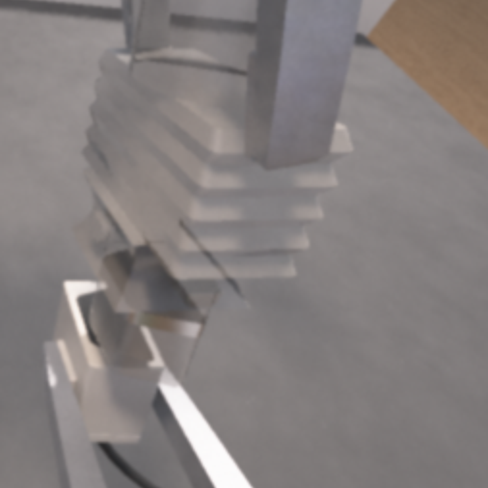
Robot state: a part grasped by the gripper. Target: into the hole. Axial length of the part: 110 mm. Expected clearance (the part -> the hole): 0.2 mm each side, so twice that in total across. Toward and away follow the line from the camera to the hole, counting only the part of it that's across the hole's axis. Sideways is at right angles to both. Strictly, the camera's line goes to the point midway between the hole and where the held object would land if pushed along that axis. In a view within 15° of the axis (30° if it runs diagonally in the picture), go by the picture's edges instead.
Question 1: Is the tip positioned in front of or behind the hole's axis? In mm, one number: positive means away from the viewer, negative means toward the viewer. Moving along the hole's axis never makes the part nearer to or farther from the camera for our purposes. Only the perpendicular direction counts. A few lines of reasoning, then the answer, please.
Tip at x=127, y=343, hole at x=109, y=319
Gap along the axis ≈ 4.3 mm
Pushed straight in, it lands at x=124, y=354
Its miss has a component of 27.6 px toward the viewer
Scale that way ≈ 2.4 px/mm
Offset = 27.6 / 2.4 = 11.5 mm
So: -11.5
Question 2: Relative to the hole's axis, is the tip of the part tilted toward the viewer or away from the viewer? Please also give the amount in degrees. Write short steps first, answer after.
Tip at x=127, y=343
50 mm back along its center line: x=172, y=187
If it were straight, that would be at x=172, y=187
The difference has a component of 0.0 px toward the viewer
At about 1.96 px/mm, that's 0.0 / 1.96 = 0.0 mm
Its back end leans asin(0.0 / 50) = 0° that way
So: 0 degrees
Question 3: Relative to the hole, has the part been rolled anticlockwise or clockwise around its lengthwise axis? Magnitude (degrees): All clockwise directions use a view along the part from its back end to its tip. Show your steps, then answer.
Across its tip, its midline runs from x=99, y=344 to x=155, y=342
Matched to the hole, that would run from x=99, y=342 to x=156, y=344
So it's rolled about 5° anticlockwise
So: Anticlockwise, 5 degrees
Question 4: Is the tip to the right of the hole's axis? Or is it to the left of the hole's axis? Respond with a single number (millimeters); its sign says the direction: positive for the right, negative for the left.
6.2
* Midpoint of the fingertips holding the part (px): x=199, y=95
